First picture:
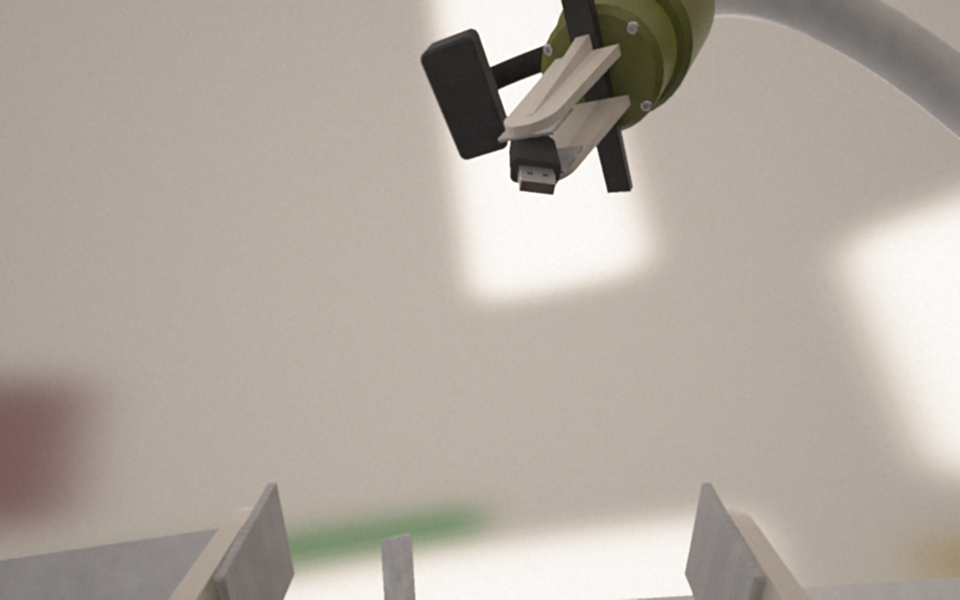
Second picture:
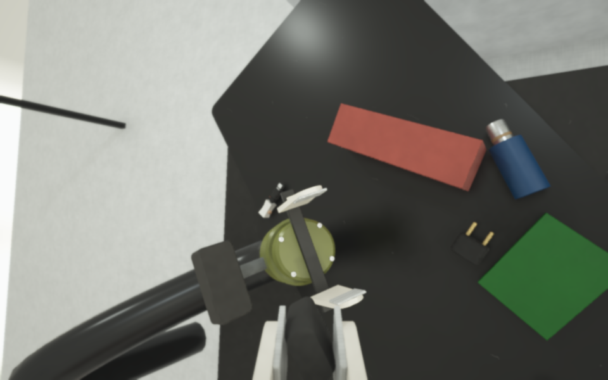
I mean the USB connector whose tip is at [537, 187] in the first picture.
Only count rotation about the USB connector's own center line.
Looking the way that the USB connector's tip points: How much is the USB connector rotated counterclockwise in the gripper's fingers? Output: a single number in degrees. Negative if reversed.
27
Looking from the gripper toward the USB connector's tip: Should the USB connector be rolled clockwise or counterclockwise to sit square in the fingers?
clockwise
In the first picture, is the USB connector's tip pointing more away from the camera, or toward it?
toward
